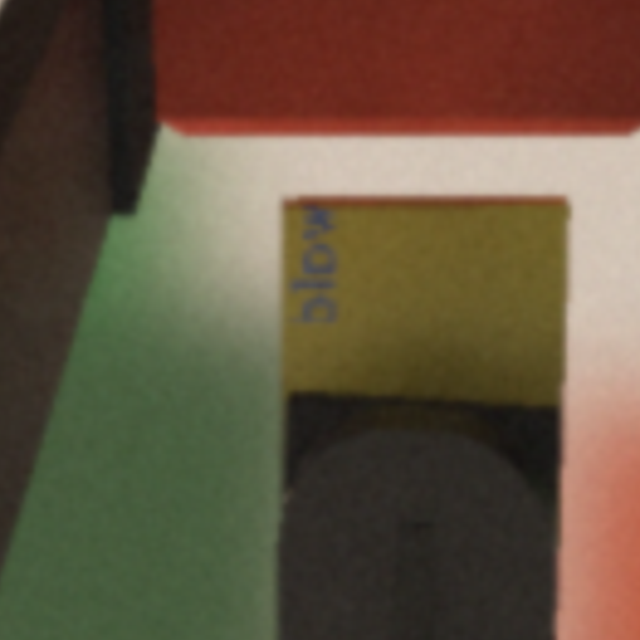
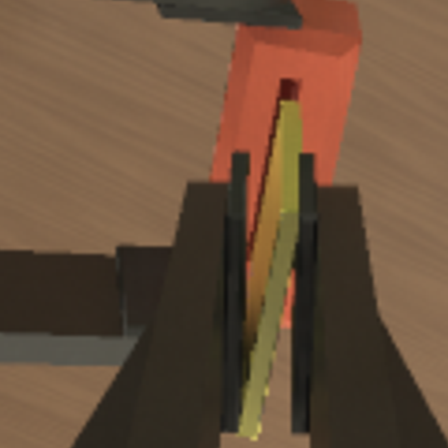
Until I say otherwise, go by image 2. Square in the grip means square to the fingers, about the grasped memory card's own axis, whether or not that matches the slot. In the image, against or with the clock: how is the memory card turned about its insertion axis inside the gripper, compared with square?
with the clock
